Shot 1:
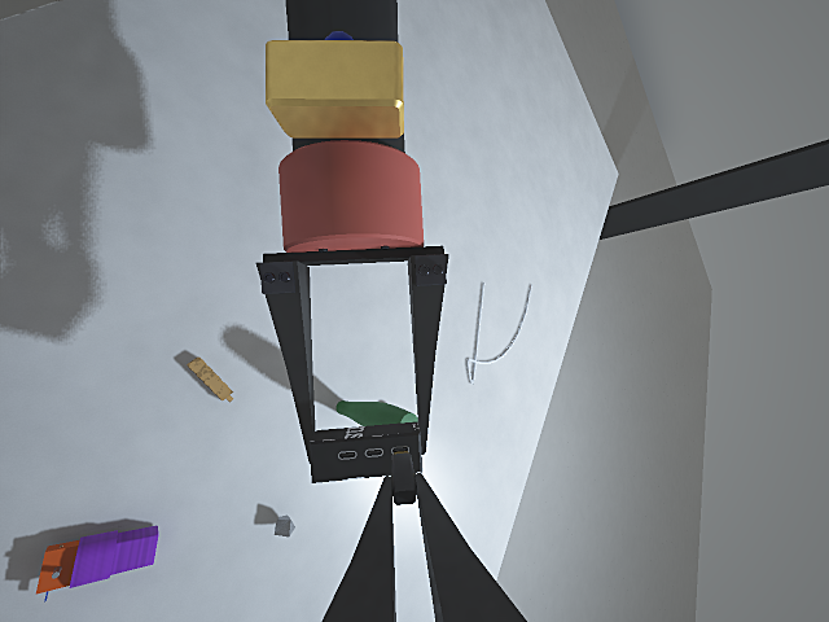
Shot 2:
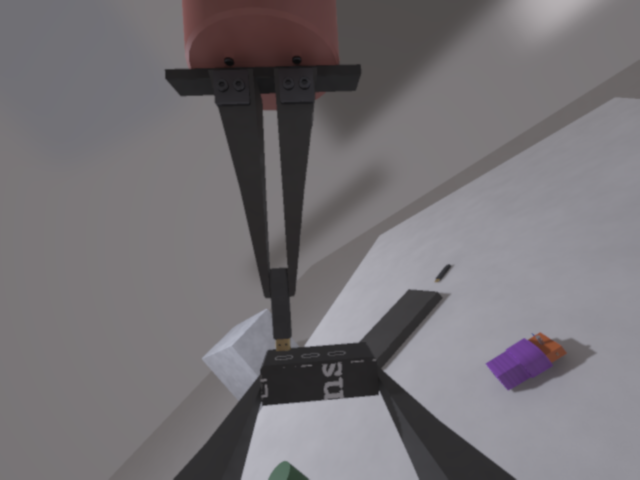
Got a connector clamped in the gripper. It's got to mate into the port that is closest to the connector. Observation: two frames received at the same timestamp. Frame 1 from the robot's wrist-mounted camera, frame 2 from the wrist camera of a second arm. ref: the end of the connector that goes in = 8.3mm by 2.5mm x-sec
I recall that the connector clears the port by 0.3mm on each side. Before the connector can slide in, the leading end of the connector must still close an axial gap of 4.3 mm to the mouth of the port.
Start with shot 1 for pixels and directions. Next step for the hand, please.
It's lined up and straight, so push it straight in.
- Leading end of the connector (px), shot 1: (401, 453)
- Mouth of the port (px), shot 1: (400, 450)
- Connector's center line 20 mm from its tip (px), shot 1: (402, 470)
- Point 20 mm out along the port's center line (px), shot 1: (401, 465)
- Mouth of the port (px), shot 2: (284, 357)
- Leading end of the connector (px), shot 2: (283, 349)
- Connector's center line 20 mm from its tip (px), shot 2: (281, 314)
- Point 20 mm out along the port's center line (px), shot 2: (281, 321)
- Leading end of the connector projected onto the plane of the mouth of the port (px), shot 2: (283, 357)
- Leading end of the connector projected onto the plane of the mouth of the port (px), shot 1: (400, 450)
